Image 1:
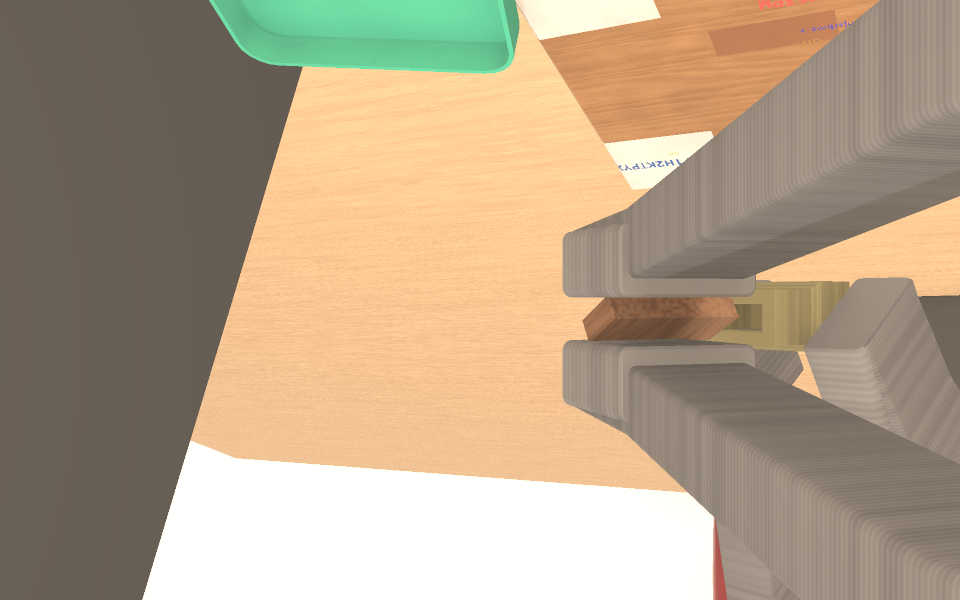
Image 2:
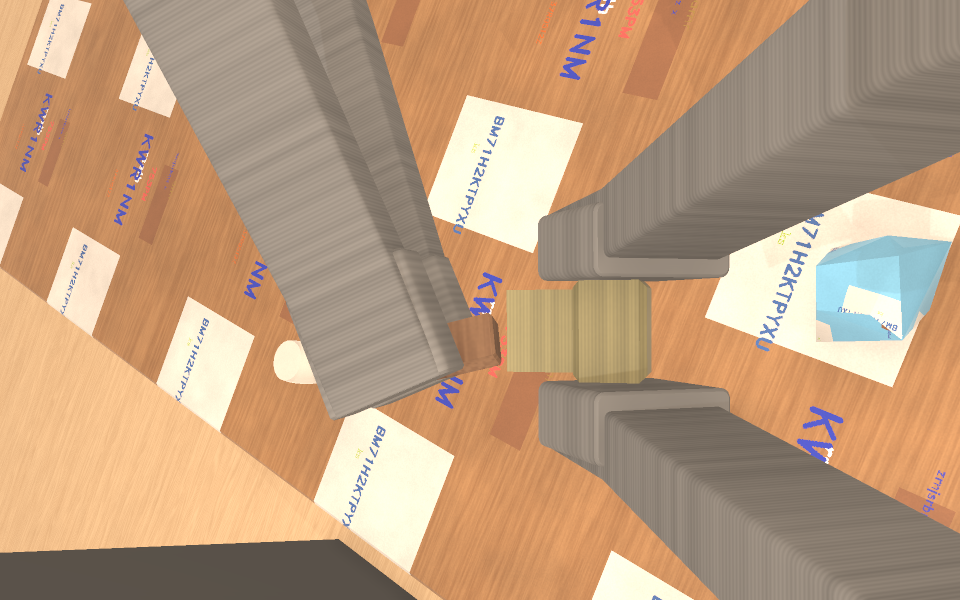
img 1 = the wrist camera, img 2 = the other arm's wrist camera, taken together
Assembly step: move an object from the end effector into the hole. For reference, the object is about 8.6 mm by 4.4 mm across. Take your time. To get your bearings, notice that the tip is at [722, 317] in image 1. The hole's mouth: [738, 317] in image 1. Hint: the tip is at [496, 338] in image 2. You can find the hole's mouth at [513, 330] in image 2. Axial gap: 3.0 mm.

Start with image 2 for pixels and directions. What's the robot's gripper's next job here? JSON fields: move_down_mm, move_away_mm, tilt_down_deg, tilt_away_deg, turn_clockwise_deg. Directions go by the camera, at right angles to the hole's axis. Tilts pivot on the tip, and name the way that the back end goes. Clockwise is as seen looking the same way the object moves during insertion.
{"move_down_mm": -1.5, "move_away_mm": 0.0, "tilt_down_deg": -14, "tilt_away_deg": 0, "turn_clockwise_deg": 29}
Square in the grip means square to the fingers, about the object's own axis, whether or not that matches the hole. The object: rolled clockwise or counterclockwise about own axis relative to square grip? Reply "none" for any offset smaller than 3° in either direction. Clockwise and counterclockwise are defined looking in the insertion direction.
Counterclockwise
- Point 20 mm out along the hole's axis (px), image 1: [667, 319]
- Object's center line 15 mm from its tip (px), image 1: [653, 318]
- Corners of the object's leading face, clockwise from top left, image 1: [706, 319], [731, 298], [738, 315], [712, 336]
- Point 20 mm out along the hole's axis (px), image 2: [407, 329]
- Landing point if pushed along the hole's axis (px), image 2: [513, 338]
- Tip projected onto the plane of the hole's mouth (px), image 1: [731, 317]
